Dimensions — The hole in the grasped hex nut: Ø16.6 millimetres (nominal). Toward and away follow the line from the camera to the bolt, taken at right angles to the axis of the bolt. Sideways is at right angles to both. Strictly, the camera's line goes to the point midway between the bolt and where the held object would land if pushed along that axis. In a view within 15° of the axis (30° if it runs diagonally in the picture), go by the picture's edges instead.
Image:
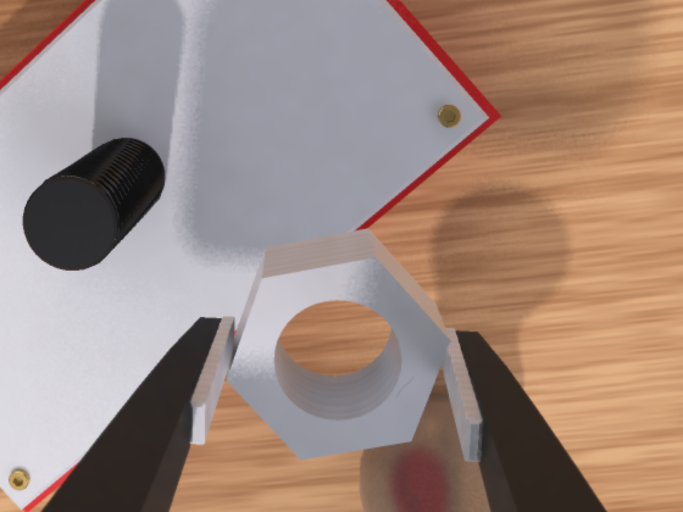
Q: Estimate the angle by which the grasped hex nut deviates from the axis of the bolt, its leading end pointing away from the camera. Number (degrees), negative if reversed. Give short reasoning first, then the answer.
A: Leading end at (333, 321)
10 mm back along its center line: (336, 349)
If it were straight, that would be at (332, 347)
The difference has a component of 0.3 px further from the camera
At about 7.18 px/mm, that's 0.3 / 7.18 = 0.0 mm
Its tail end leans asin(0.0 / 10) = 0° that way
So: 0

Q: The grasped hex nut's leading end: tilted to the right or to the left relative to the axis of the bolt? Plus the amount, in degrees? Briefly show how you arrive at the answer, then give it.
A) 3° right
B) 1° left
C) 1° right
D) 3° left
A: Leading end at (333, 321)
10 mm back along its center line: (336, 349)
If it were straight, that would be at (332, 347)
The difference has a component of 4.8 px to the right
At about 7.51 px/mm, that's 4.8 / 7.51 = 0.6 mm
Its tail end leans asin(0.6 / 10) = 3° that way, so its leading end points to the left
So: D
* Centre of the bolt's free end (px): (68, 224)
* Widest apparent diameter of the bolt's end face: 92 px
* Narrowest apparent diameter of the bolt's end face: 86 px
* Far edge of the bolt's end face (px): (49, 263)
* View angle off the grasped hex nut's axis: 22°
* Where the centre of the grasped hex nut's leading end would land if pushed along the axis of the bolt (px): (334, 296)
